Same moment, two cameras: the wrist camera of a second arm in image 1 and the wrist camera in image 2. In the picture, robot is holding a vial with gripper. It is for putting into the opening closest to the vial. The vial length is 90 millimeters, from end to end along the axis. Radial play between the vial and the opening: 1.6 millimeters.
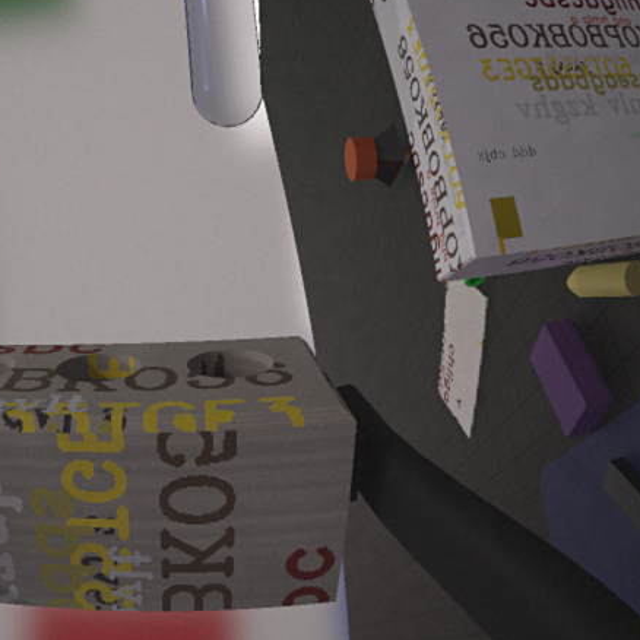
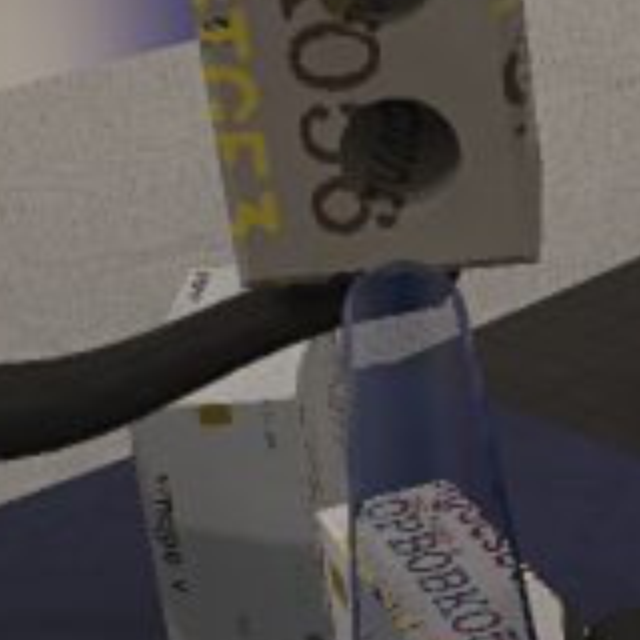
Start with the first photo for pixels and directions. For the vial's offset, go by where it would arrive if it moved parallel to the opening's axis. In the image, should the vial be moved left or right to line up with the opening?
Left

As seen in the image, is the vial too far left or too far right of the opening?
Too far right

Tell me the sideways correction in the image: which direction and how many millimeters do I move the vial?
Left, 1.6 mm

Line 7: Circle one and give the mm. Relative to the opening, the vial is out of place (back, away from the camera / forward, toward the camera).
Back, away from the camera, 4.3 mm

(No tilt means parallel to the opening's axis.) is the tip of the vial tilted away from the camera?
no
